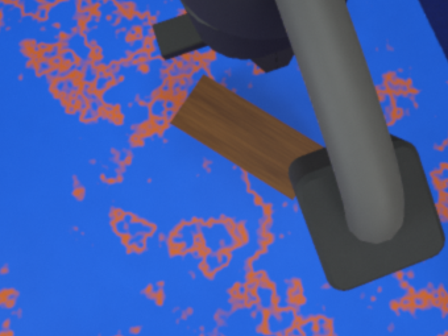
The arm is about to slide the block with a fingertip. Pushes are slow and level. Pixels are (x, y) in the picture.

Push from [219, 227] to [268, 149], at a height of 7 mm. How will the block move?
It slides, and turns counterclockwise by about 30° (seen from above).
